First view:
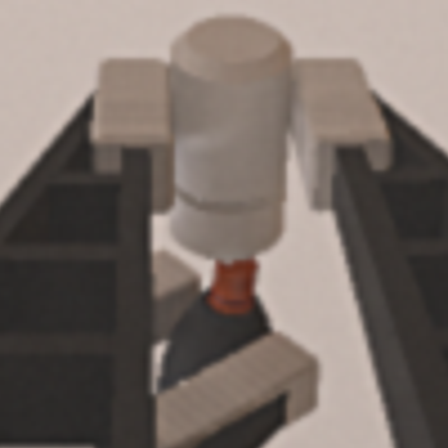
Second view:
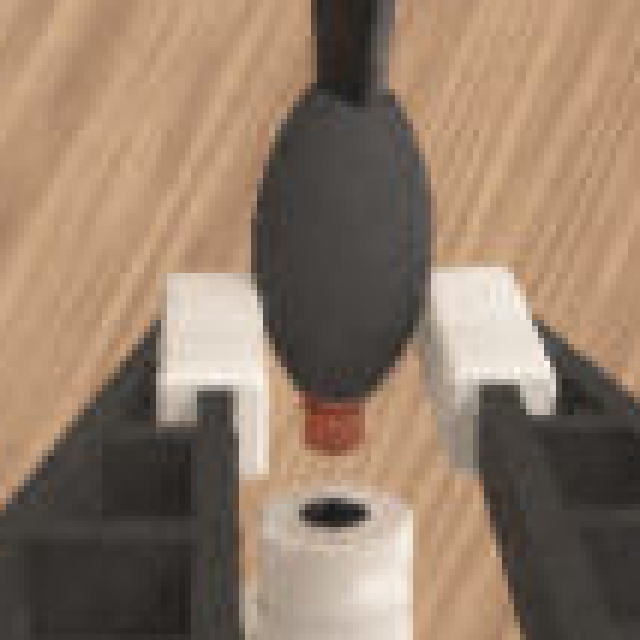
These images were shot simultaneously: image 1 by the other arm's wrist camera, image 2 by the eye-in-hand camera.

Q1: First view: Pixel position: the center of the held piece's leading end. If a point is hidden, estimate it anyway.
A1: [237, 262]
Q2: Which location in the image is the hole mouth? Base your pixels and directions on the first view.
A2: [226, 228]
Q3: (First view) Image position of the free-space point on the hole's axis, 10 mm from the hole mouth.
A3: [223, 298]
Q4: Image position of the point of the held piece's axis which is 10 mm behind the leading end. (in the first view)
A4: [225, 331]
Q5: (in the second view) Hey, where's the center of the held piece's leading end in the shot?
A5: [332, 441]
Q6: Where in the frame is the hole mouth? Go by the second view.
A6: [334, 513]
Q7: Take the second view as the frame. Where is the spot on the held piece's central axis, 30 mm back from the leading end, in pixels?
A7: [349, 92]
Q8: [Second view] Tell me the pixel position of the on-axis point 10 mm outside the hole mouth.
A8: [335, 400]
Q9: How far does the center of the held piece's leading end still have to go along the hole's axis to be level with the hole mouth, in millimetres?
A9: 5.6 mm
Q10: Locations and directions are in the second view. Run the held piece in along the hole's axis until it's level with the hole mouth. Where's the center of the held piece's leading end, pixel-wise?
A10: [332, 503]
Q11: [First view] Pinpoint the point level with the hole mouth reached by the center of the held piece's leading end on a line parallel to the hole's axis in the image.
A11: [239, 222]
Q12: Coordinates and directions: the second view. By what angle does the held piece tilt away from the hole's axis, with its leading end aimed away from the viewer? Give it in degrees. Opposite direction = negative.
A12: 5.8
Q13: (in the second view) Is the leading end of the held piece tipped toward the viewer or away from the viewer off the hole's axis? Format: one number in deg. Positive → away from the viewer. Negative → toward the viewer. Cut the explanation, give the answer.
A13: 5.8
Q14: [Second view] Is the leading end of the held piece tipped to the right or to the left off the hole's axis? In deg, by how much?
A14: Left, 2.2 degrees
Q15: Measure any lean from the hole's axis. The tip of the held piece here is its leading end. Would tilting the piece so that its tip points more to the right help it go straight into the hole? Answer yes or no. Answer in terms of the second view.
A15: yes
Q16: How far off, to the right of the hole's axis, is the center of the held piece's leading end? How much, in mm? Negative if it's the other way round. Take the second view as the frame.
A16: -0.2
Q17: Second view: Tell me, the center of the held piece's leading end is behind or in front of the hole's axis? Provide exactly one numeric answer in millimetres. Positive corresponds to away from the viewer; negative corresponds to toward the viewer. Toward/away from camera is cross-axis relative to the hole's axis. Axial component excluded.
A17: 1.8
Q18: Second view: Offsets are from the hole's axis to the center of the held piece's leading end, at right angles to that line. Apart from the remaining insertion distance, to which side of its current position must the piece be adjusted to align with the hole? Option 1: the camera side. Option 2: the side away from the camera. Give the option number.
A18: 1
